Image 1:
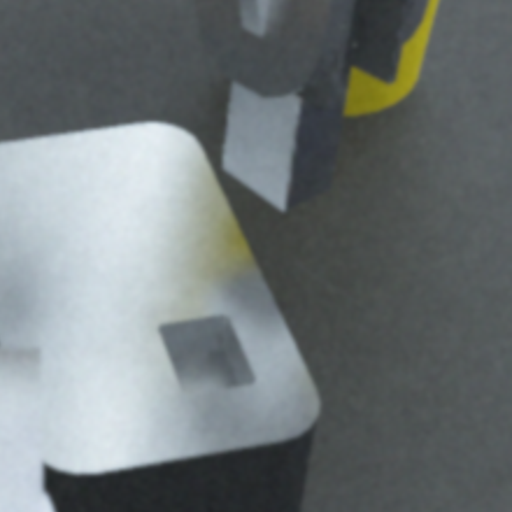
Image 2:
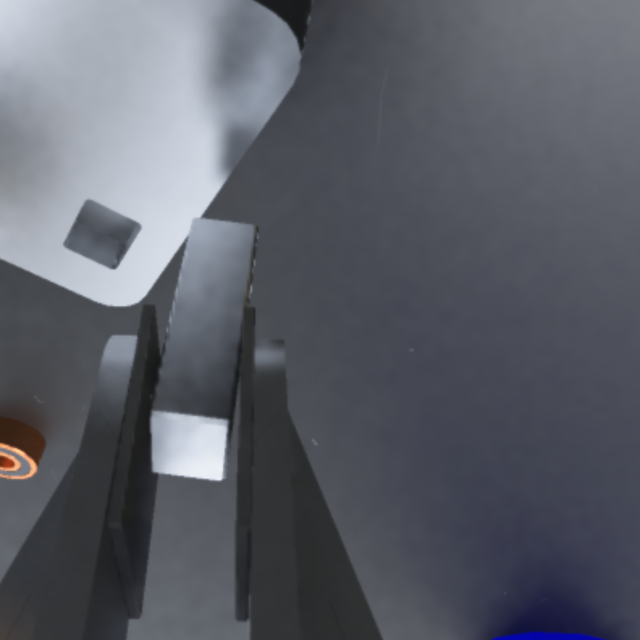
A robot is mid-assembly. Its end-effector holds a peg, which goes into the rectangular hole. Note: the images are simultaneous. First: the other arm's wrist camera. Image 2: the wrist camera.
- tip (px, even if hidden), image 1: (276, 179)
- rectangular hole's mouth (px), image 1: (206, 353)
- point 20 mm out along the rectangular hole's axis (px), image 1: (217, 240)
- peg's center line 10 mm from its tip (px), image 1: (284, 119)
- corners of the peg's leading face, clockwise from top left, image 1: (225, 169), (269, 149), (328, 189), (283, 211)
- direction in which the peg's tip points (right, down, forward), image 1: [-0.01, 0.76, 0.64]
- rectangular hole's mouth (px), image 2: (101, 236)
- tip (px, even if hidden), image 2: (223, 252)
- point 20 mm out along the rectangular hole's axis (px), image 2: (65, 326)
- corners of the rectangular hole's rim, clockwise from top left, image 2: (86, 197), (143, 225), (115, 271), (61, 246)
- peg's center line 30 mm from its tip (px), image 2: (192, 423)
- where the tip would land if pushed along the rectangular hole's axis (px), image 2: (235, 203)
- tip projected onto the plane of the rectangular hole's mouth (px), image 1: (268, 239)
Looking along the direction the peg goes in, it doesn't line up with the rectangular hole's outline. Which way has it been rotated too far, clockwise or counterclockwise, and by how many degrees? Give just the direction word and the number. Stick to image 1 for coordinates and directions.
counterclockwise 24.3
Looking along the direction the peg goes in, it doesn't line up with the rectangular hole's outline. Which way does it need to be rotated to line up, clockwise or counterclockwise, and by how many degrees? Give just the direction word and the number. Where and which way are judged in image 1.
clockwise 24.3
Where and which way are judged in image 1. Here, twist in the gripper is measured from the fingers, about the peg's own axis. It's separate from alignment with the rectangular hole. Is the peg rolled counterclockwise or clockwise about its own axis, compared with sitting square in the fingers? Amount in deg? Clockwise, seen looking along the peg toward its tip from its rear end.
clockwise, 3.8 deg
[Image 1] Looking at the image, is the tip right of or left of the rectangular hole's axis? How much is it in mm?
right, 6.6 mm
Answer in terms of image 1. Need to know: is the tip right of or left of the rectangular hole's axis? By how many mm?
right, 6.6 mm
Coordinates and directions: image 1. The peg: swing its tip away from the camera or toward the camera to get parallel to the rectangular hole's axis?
away
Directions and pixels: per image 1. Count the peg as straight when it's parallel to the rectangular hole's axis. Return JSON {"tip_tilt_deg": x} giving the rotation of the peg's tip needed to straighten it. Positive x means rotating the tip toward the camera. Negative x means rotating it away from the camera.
{"tip_tilt_deg": -3.3}
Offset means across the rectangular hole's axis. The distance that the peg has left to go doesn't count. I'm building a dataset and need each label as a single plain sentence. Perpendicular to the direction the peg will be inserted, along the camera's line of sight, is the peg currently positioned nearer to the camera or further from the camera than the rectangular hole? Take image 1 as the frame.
It is positioned further from the camera.
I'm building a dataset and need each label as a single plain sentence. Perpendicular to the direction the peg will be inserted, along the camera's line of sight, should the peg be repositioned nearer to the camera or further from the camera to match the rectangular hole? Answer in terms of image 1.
It should be repositioned nearer to the camera.
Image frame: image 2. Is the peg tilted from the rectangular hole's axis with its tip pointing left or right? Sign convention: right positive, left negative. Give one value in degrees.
-2.2
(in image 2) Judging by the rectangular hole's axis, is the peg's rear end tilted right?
yes
